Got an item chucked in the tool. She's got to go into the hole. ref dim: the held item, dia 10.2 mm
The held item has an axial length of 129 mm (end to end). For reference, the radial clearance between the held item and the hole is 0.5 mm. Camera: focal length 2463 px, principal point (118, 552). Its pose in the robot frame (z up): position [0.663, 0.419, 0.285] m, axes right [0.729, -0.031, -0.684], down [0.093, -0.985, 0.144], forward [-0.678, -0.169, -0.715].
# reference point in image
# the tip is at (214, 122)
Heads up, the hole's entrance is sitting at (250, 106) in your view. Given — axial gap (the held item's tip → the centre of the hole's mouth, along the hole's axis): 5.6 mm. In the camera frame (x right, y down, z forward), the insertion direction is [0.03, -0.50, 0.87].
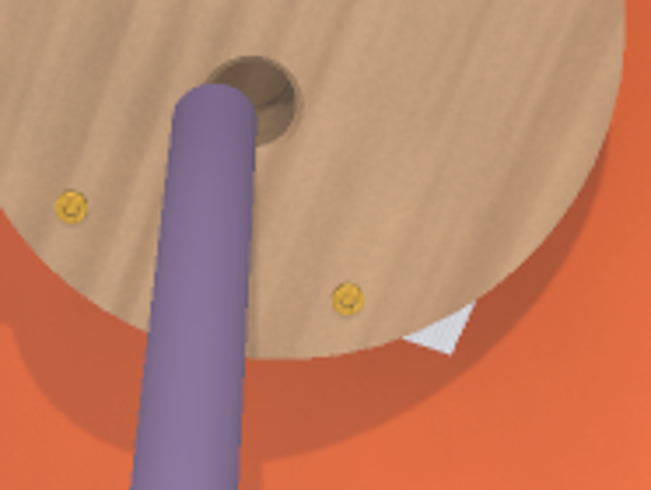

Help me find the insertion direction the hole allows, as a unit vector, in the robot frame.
[-0.61, 0.34, -0.71]
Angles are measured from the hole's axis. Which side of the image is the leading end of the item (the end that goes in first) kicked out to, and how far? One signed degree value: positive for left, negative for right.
-3°
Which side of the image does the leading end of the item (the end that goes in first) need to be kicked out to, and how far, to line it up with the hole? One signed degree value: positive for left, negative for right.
3°
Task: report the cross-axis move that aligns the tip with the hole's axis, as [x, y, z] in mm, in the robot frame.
[3.3, -0.2, -3.0]
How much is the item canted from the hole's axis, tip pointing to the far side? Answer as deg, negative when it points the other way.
-6
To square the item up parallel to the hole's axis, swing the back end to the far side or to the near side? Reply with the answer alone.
Near side
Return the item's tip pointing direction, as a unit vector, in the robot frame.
[-0.55, 0.44, -0.71]
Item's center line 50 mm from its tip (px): (196, 336)
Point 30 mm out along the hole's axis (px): (255, 197)
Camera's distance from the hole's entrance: 30.6 cm
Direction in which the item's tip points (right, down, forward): [0.07, -0.59, 0.81]
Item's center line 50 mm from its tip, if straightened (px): (217, 289)
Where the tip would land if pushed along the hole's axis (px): (214, 106)
